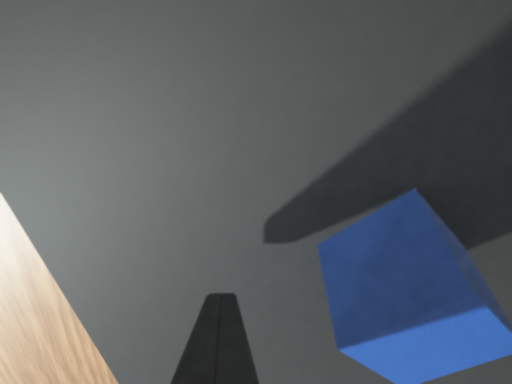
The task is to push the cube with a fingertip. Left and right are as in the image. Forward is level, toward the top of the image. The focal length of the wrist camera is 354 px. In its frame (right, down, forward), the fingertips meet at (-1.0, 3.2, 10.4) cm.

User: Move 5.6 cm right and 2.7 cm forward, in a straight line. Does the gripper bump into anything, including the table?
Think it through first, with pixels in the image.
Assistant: Path of the gripper's tip: (222, 300) to (442, 236)
Height above the table: 1.4 cm to 1.4 cm
After 2.4 cm, a finger hits the cube at (338, 348).
Answer: Yes

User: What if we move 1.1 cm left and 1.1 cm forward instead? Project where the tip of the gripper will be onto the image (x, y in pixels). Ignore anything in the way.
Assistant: (179, 278)

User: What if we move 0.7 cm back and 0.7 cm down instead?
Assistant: (225, 293)

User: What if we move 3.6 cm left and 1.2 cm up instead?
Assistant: (84, 342)
